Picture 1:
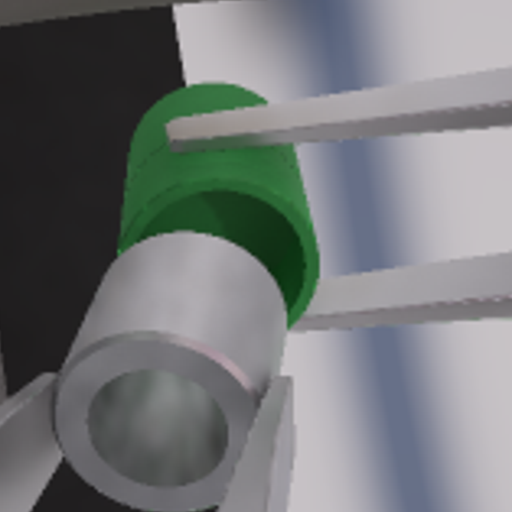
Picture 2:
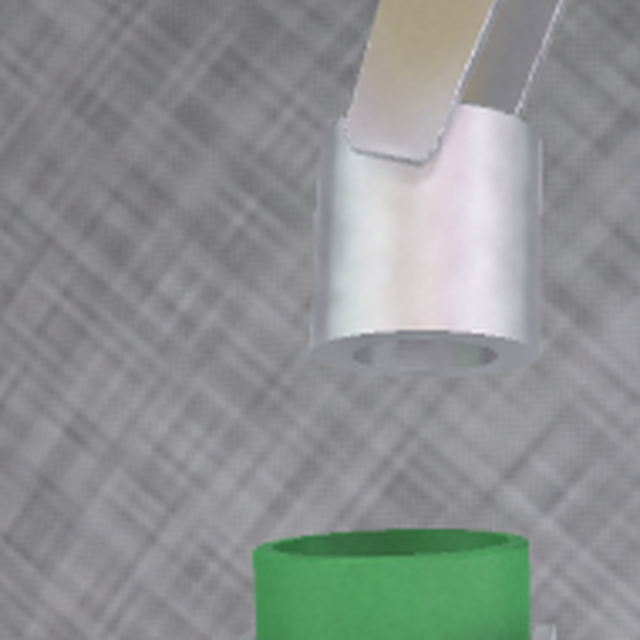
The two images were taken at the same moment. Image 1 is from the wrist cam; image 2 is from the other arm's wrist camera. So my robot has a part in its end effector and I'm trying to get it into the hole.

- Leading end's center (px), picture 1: (191, 318)
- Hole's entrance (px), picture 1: (218, 270)
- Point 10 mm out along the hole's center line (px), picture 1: (220, 301)
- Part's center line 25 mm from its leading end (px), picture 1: (158, 425)
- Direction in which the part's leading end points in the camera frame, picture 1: [0.00, -0.52, 0.86]
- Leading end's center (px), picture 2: (424, 356)
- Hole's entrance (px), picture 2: (391, 542)
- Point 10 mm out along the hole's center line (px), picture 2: (389, 451)
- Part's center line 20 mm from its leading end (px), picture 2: (429, 187)
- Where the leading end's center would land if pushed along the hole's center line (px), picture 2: (427, 538)
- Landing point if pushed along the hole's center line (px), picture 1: (189, 252)
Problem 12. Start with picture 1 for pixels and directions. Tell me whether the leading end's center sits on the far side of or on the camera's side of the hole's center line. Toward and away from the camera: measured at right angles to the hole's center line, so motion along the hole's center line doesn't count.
Camera's side
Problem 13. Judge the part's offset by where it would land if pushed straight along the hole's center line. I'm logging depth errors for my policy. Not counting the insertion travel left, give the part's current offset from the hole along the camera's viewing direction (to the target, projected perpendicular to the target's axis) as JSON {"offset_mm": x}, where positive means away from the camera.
{"offset_mm": -3.2}
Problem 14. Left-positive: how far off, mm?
4.2 mm
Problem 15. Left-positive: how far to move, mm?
-4.2 mm
